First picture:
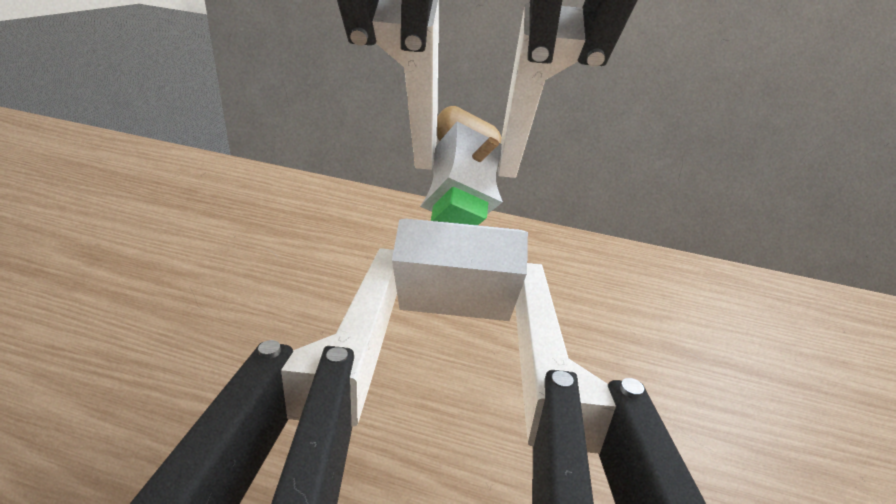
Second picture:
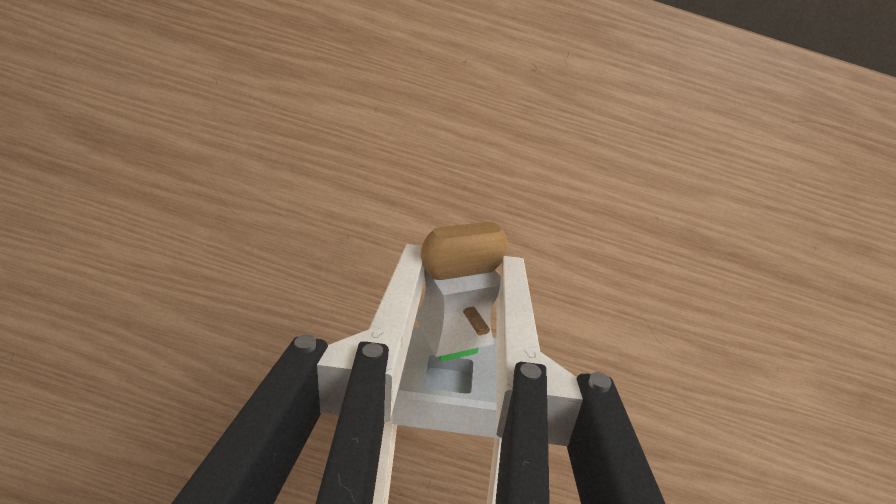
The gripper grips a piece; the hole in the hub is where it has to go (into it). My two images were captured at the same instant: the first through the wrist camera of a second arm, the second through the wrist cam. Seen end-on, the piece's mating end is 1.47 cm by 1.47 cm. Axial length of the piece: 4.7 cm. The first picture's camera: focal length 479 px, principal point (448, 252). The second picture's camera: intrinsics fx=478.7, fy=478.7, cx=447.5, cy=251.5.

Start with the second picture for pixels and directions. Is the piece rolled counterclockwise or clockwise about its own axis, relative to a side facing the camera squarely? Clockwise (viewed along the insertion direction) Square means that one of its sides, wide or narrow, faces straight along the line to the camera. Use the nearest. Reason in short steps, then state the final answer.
Across its tip, its midline runs from (433, 348) to (468, 340)
Square to the camera, that would run from (431, 341) to (470, 347)
So it's rolled about 29° counterclockwise
Answer: counterclockwise

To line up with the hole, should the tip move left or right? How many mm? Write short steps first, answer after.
Tip at (451, 344), hole at (449, 373)
Gap along the axis ≈ 10.7 mm
Pushed straight in, it lands at (448, 365)
Its miss has a component of 1.7 px left
Scale that way ≈ 2.74 px/mm
Offset = 1.7 / 2.74 = 0.6 mm
Answer: 0.6 mm right

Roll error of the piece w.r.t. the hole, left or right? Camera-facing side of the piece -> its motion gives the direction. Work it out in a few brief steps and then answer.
Across its tip, its midline runs from (433, 348) to (468, 340)
Matched to the hole, that would run from (431, 341) to (470, 347)
So it's rolled about 28° right
Answer: right

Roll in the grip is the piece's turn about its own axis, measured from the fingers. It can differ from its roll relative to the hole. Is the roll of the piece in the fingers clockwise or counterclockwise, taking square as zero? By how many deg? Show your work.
Across its tip, its midline runs from (433, 348) to (468, 340)
Square in the fingers, that would run from (431, 341) to (470, 347)
So it's rolled about 28° counterclockwise
Answer: 28 degrees counterclockwise

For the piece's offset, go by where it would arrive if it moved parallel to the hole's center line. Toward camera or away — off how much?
3.6 mm away from the camera.
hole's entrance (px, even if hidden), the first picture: (457, 241)
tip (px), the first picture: (458, 220)
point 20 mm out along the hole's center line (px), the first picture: (462, 192)
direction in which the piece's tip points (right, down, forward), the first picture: [-0.12, 0.86, -0.50]
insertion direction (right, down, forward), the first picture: [-0.10, 0.86, -0.50]
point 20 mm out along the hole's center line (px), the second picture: (454, 331)
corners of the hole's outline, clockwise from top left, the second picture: (429, 354), (473, 359), (471, 394), (423, 388)
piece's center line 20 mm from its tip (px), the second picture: (457, 300)
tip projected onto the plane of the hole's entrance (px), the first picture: (455, 247)
